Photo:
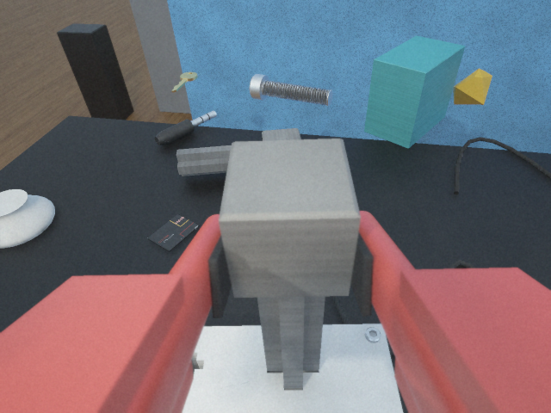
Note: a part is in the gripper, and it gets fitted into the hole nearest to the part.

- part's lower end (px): (292, 361)
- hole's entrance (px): (292, 363)
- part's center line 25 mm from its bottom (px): (291, 329)
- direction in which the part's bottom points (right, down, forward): [0.04, 0.73, 0.68]
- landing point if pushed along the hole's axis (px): (292, 363)
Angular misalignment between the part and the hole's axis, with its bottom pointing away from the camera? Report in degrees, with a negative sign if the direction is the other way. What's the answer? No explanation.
1
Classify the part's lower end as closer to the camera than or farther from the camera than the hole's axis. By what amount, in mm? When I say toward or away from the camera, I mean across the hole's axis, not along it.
0.0 mm
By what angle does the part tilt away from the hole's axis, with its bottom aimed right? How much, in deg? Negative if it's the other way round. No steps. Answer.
0
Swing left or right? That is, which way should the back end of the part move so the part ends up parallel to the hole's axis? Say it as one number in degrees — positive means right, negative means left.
0
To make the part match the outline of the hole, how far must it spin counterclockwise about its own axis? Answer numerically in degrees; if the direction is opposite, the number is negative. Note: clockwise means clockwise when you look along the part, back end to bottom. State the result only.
0
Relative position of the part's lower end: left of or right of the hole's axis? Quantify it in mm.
0.0 mm
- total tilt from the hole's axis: 1°
